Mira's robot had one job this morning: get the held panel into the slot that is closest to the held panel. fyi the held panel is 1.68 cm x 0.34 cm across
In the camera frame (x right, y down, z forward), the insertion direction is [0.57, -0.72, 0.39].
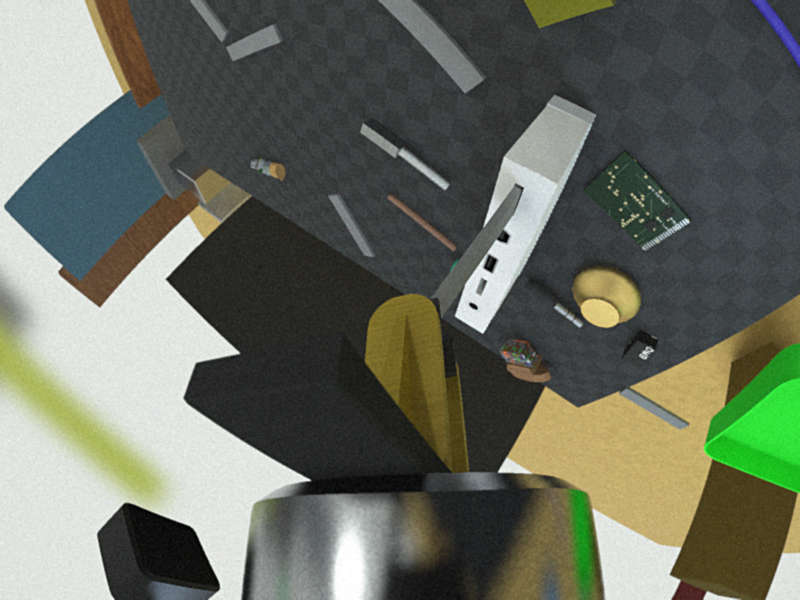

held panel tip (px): x=513, y=202
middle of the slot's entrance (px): x=514, y=200
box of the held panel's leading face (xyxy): [504, 185, 522, 217]
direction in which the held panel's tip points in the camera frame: [0.58, -0.72, 0.39]
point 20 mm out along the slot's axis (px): x=493, y=229
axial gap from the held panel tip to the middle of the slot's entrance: 1.5 mm
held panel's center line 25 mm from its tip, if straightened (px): x=486, y=240
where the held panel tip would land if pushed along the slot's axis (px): x=514, y=200
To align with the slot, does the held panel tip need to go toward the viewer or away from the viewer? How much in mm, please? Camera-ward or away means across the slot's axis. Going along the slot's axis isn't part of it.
0.1 mm away
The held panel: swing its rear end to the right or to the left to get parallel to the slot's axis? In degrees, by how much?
0.3° right
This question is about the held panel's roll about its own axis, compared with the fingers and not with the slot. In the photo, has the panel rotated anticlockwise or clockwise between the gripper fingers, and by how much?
It has rotated 24.7° clockwise between the fingers.
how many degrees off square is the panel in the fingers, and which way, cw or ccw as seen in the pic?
24.7° cw
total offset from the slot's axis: 0.1 mm
